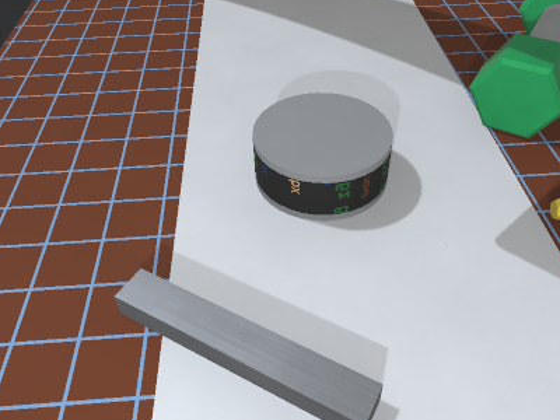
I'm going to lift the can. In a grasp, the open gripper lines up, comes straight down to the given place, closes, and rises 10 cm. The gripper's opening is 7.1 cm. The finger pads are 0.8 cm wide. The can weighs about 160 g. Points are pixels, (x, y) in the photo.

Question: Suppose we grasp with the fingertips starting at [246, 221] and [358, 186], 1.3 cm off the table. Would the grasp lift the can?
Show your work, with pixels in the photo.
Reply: Way in: a finger hits the can at [365, 163].
Answer: No
